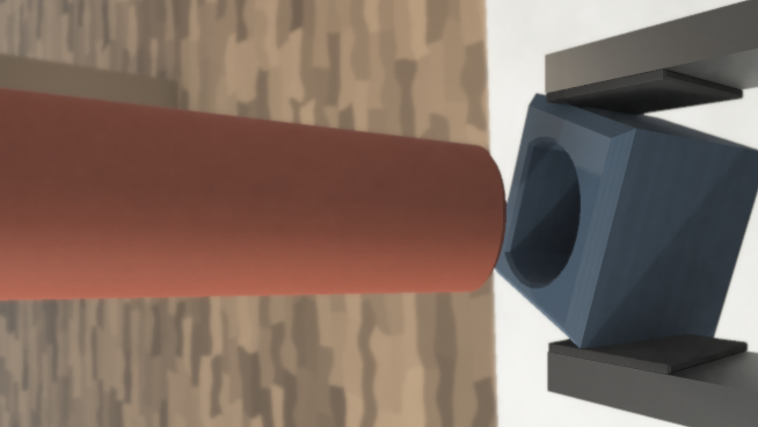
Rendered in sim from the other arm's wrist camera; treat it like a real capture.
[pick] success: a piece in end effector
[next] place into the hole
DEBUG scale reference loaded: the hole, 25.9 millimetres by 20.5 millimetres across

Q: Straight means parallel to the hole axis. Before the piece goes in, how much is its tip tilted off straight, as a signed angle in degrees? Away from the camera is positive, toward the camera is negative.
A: -2°
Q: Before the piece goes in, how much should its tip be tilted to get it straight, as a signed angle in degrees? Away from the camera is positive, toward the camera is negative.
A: +2°
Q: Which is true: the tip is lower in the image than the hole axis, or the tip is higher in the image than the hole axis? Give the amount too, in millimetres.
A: 2 mm lower
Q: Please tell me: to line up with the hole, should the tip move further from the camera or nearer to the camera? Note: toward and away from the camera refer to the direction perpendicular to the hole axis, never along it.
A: Nearer
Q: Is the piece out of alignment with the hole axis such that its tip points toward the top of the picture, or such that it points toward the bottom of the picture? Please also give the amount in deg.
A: 1° up
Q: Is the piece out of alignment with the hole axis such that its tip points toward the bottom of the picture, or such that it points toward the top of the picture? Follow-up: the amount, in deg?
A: 1° up
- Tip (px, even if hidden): (476, 218)
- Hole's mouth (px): (536, 212)
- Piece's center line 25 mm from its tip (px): (325, 210)
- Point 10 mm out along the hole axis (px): (487, 208)
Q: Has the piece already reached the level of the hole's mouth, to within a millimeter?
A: No
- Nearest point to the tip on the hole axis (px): (484, 208)
